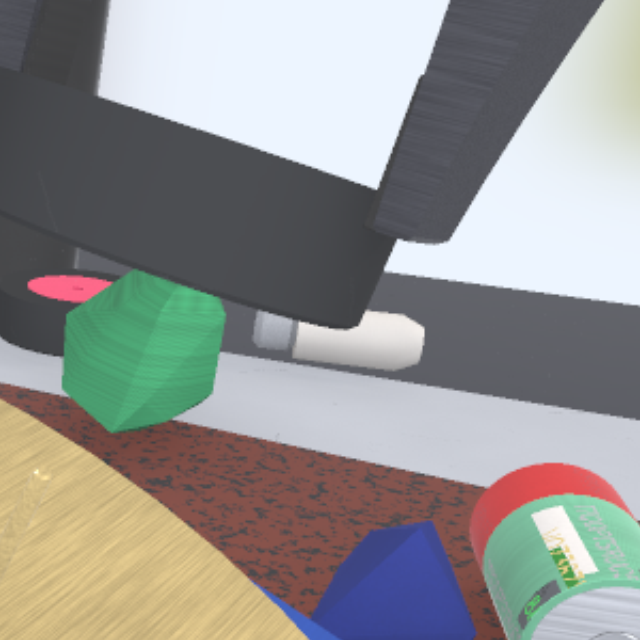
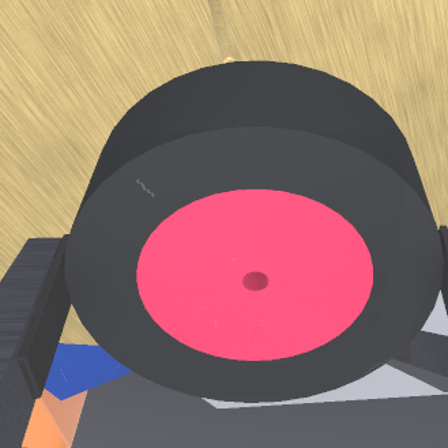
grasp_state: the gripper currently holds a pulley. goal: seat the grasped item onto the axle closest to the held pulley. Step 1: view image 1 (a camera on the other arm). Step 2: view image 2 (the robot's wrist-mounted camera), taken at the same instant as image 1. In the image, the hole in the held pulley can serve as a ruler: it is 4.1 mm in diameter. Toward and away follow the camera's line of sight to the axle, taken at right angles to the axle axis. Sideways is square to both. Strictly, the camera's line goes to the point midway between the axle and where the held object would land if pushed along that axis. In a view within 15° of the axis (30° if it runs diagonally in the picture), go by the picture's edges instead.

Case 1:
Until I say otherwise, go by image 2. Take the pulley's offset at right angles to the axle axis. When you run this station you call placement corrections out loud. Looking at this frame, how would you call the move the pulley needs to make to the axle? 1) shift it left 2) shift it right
2
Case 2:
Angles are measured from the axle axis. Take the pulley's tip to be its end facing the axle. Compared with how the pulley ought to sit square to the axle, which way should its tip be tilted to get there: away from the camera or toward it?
Toward it
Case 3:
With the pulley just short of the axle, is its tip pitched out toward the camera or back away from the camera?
Back away from the camera
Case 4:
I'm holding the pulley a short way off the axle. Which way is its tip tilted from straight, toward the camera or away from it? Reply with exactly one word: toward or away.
away
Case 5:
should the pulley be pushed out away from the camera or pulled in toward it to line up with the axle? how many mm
pushed out away from the camera, 1.5 mm
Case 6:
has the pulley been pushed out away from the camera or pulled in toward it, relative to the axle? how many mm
pulled in toward the camera, 1.5 mm
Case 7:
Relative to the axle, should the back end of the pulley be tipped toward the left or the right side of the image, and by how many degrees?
Toward the right side, 11 degrees
